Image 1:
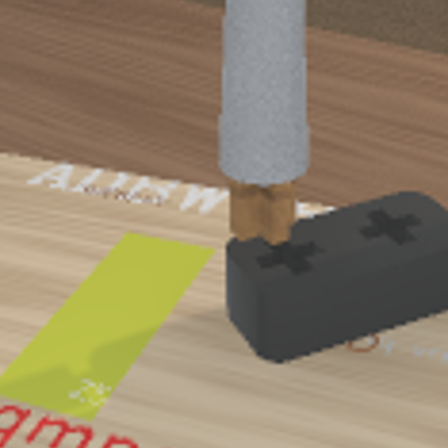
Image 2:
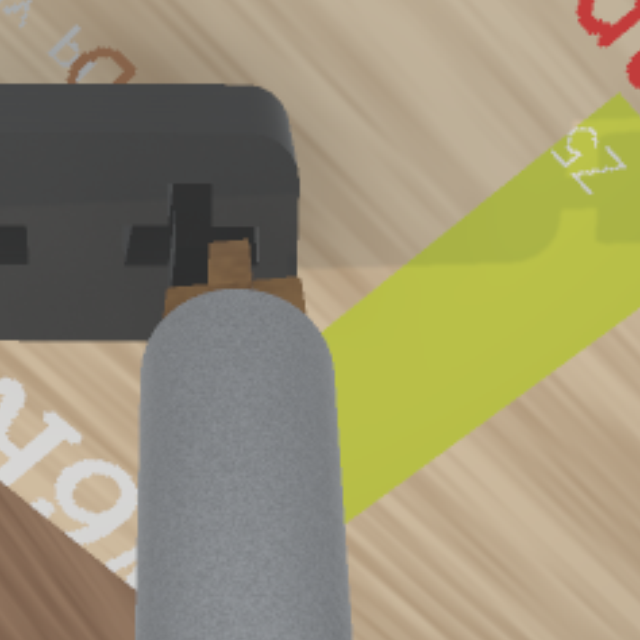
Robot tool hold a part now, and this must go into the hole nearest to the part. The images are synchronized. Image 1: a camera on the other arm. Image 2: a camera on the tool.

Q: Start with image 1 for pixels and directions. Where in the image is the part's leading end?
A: (263, 228)
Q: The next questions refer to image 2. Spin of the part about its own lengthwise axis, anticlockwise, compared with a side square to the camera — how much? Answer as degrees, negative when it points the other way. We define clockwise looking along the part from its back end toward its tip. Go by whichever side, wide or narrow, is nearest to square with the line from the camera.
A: 4
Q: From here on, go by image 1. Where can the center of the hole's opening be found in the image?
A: (289, 255)
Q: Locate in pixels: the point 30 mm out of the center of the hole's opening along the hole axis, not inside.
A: (291, 158)
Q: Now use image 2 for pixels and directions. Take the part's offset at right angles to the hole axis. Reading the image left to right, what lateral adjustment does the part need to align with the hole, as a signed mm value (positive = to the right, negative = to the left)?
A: -6.4 mm
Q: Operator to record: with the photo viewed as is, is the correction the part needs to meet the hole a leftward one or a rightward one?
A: Leftward
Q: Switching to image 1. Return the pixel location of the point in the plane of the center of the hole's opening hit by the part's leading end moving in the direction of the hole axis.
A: (263, 254)
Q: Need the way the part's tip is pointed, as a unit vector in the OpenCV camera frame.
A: [0.06, 0.75, 0.65]
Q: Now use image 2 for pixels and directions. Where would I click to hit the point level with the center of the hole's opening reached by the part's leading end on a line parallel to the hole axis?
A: (234, 269)
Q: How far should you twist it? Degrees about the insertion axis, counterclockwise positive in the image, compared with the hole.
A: -6
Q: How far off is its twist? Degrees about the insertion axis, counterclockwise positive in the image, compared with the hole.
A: +6
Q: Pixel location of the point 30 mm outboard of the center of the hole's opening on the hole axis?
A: (183, 358)
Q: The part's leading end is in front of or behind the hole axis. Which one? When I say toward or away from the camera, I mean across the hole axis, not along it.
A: Behind
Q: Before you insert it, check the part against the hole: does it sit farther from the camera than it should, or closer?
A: Farther
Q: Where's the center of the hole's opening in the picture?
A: (190, 246)
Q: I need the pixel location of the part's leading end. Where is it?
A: (235, 298)
